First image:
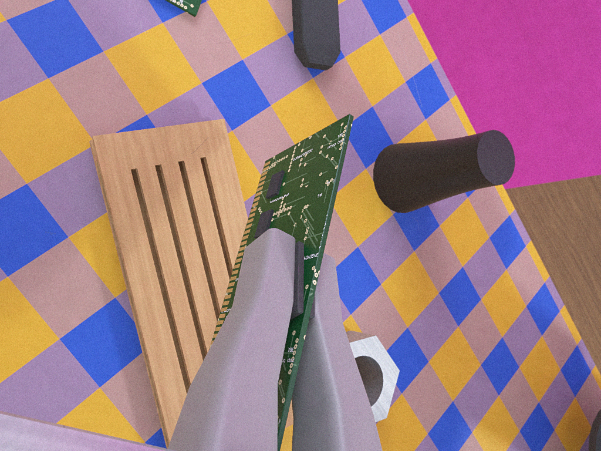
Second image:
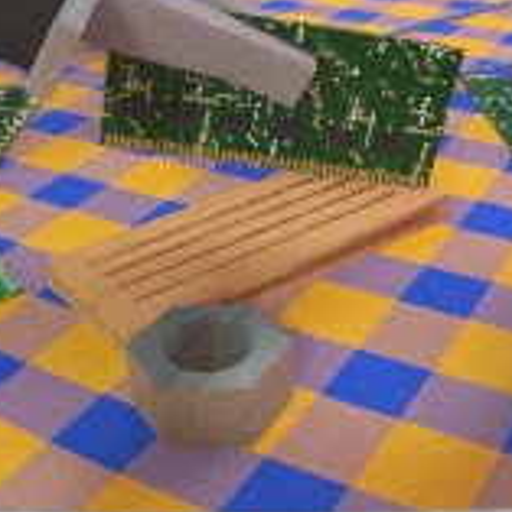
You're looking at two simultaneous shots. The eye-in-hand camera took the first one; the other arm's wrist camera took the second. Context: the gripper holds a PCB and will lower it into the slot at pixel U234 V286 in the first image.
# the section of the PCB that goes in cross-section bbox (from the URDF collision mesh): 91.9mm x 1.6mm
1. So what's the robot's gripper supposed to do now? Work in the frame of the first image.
Swing the PCB's rear end 10 degrees toward the bottom of the picture and 7 degrees to the near side, pivoting on its leading end. Roll it 37 degrees counterclockwise, as seen from its rear end. Shift the PCB 9.2 mm to the far side. Then guide it straight in.
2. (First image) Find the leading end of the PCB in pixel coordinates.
(230, 286)
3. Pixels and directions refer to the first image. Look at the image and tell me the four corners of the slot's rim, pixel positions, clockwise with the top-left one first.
(201, 162), (207, 161), (265, 406), (260, 408)
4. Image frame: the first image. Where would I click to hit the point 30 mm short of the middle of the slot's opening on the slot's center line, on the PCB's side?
(272, 290)
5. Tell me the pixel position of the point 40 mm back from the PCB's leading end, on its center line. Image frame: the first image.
(309, 267)
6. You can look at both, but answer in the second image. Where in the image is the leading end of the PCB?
(265, 166)
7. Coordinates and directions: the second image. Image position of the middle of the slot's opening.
(276, 242)
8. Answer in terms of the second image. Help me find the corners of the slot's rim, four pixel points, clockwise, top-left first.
(137, 297), (389, 192), (394, 195), (141, 300)
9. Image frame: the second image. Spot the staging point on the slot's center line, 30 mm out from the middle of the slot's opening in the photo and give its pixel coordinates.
(273, 143)
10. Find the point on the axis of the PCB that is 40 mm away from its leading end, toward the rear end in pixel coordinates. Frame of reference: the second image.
(289, 33)
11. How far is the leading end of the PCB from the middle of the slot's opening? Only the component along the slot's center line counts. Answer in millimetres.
19.1 mm
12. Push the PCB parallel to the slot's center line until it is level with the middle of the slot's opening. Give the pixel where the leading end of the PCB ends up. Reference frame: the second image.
(267, 227)
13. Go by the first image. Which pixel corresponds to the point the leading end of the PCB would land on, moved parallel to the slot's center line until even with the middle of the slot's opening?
(209, 284)
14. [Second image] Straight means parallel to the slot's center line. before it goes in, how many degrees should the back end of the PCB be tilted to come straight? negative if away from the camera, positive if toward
-4°
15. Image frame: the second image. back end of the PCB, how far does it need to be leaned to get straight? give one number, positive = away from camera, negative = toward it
+4°
